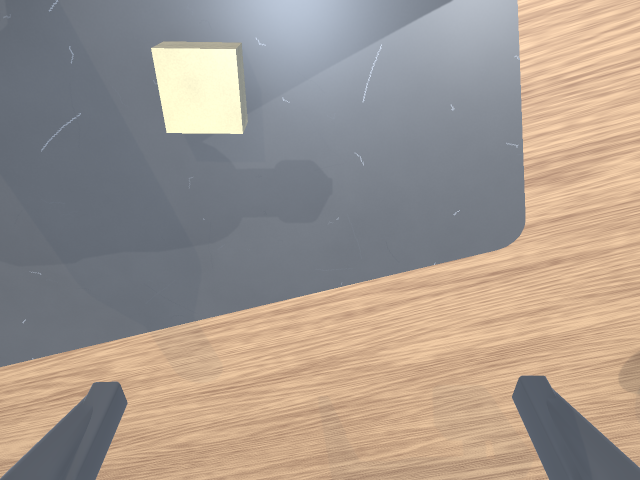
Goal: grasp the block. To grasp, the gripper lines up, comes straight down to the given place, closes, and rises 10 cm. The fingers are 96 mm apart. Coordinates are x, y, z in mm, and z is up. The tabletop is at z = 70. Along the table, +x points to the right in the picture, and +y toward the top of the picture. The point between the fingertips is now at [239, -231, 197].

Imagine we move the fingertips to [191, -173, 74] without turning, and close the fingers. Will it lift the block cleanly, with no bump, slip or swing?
Yes.
